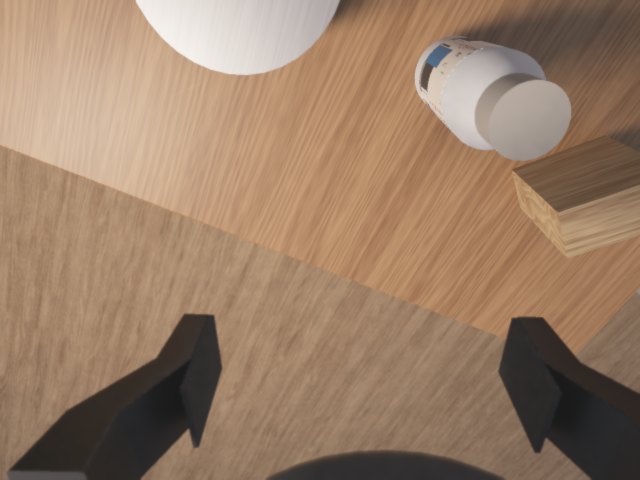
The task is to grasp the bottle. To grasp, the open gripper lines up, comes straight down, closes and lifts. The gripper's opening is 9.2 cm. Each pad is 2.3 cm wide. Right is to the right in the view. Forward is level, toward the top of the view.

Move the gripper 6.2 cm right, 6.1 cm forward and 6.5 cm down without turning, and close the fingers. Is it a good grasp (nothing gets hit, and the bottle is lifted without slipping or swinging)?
Yes.

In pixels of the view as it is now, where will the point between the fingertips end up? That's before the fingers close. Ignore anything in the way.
(517, 109)

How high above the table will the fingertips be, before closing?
9.7 cm
